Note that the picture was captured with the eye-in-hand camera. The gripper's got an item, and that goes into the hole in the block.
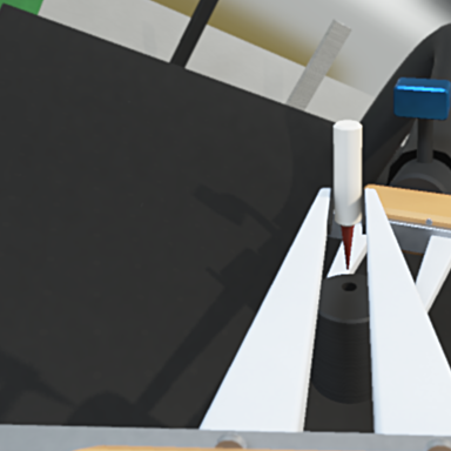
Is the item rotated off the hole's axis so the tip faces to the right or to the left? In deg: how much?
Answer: 1 deg right
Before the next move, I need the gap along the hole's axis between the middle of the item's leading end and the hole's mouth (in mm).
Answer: 11
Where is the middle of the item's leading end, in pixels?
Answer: (347, 269)
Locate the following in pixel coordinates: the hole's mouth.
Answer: (349, 286)
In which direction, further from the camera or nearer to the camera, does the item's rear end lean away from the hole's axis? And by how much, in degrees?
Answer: 2 deg nearer
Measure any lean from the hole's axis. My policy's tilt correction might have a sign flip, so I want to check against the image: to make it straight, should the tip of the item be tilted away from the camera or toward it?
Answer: The tip should be tilted toward the camera.
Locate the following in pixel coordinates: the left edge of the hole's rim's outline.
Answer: (341, 286)
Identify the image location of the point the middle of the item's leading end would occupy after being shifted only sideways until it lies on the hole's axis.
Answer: (349, 265)
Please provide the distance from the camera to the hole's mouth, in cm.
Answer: 22.2 cm
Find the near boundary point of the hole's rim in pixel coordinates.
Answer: (349, 291)
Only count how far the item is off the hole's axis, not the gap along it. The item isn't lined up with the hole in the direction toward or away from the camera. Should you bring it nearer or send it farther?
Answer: Farther
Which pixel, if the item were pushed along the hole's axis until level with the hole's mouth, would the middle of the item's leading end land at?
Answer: (347, 291)
